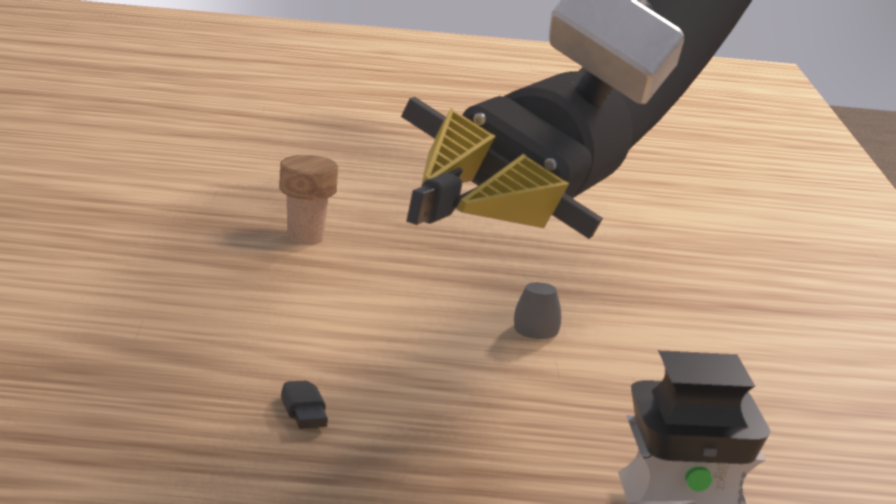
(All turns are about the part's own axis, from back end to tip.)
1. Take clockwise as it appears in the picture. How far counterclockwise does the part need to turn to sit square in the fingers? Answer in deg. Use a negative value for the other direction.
-16
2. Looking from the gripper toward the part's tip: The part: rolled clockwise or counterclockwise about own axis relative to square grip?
clockwise
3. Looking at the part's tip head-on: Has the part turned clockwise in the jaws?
no
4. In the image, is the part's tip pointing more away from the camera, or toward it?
toward
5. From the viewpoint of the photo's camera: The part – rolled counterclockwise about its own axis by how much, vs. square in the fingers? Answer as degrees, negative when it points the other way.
16
